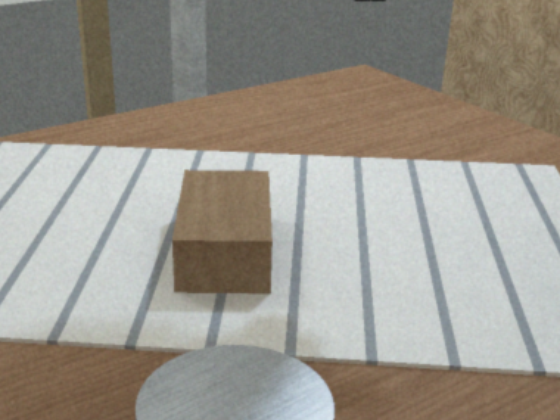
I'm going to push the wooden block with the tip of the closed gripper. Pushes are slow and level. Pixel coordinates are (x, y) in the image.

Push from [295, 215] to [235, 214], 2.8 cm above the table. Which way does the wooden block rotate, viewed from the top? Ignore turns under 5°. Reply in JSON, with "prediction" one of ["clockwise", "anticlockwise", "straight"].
{"prediction": "straight"}
